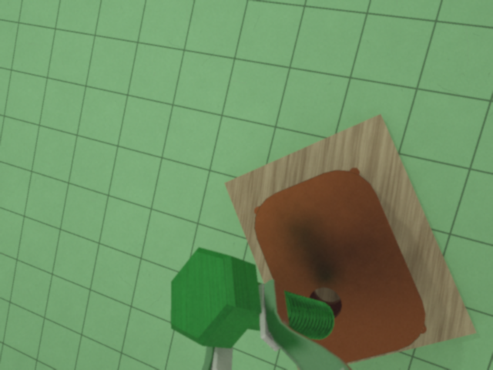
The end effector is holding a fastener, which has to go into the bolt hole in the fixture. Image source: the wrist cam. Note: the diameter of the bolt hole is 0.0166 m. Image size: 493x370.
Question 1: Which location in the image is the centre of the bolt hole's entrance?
[324, 304]
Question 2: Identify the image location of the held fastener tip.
[318, 320]
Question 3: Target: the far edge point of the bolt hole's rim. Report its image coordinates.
[320, 319]
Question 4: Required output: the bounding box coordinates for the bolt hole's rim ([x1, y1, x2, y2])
[308, 287, 341, 320]
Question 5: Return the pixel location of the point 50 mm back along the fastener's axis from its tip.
[245, 303]
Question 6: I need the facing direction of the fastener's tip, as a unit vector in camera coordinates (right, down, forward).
[0.62, 0.37, 0.69]
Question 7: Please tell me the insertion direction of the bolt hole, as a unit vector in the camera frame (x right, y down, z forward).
[0.29, -0.04, 0.96]
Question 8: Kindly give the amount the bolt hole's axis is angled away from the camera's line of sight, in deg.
21°
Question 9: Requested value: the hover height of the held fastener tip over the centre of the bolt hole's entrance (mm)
27 mm
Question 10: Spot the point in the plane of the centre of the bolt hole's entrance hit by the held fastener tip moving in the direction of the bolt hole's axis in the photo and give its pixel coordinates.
[324, 298]
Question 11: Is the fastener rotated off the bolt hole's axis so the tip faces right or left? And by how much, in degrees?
Right, 28°
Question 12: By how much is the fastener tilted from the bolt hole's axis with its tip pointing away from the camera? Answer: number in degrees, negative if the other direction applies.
20
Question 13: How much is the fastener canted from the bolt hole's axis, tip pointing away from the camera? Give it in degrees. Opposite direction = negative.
20
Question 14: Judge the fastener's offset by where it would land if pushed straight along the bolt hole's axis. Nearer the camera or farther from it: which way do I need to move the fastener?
Farther from it.
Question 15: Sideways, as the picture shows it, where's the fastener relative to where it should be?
Too far left
